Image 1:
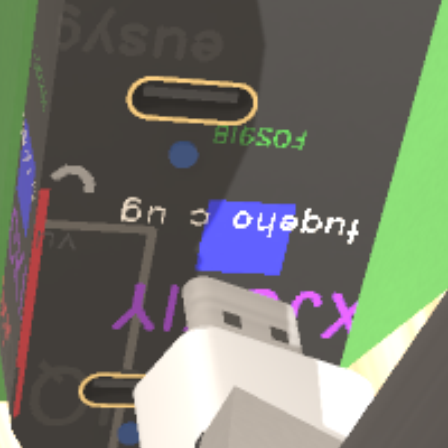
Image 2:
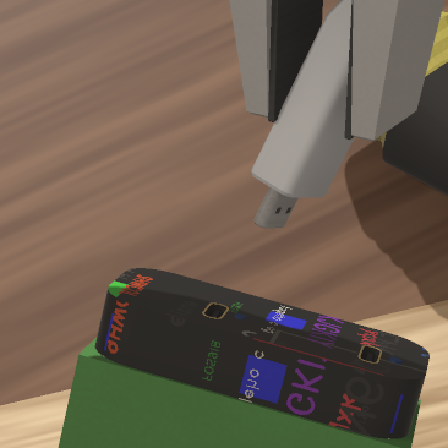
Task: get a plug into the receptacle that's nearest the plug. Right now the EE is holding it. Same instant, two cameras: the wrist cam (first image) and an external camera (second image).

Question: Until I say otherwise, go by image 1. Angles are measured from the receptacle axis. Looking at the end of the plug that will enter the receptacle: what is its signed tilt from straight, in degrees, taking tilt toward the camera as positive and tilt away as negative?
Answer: 11.0°

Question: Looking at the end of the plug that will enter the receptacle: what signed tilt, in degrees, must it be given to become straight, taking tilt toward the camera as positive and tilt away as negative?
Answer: -11.0°

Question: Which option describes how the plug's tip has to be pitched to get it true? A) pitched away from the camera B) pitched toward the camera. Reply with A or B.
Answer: A

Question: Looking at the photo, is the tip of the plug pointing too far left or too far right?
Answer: It's pointing too far right.

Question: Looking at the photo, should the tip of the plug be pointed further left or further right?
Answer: It should be pointed further left.

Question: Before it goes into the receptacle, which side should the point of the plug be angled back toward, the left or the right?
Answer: It should be angled back toward the left.

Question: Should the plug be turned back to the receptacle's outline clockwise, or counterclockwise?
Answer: counterclockwise

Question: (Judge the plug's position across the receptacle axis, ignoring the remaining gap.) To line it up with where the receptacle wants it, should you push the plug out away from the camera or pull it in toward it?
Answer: Pull in

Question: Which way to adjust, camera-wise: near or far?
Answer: Near.

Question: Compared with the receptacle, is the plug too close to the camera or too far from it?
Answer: Too far
